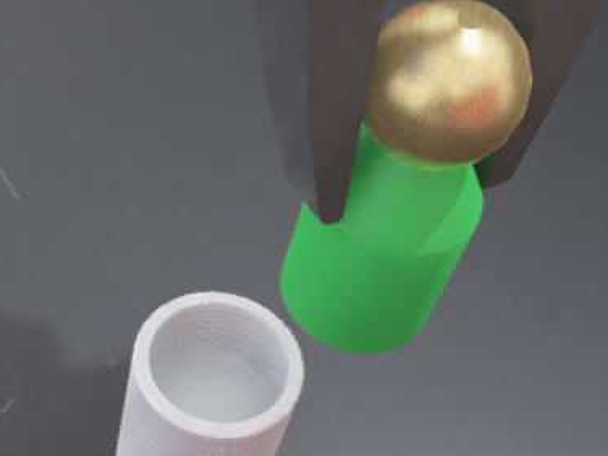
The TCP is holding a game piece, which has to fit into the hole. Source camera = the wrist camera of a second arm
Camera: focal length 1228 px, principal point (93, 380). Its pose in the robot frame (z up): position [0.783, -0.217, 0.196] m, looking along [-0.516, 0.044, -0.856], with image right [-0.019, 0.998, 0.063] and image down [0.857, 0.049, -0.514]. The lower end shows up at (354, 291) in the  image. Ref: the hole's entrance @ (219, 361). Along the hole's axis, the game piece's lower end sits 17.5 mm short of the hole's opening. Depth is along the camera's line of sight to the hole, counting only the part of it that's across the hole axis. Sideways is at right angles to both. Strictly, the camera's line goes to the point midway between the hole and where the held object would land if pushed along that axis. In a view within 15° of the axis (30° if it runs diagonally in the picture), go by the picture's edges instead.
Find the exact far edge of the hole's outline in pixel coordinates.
(239, 307)
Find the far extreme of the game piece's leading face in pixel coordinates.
(371, 239)
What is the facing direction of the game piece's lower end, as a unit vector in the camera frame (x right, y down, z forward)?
[-0.06, 0.51, 0.86]
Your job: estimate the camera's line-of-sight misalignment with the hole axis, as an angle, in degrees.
33°
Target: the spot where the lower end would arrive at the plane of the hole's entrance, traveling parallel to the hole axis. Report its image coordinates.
(327, 356)
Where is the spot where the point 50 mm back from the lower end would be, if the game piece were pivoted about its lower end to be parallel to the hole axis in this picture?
(465, 30)
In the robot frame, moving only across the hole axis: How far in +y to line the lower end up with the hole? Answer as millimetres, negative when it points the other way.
-17.1
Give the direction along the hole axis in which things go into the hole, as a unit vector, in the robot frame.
[0.00, 0.00, -1.00]
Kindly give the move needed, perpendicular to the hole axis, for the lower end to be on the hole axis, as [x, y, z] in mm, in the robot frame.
[1.9, -17.1, 0.0]
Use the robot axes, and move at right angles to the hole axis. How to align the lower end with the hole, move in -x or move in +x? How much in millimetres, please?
+x, 1.9 mm
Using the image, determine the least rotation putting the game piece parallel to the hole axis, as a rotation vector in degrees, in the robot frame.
[0, 0, 0]
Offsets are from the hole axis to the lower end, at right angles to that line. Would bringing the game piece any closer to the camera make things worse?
No
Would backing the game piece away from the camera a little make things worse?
Yes
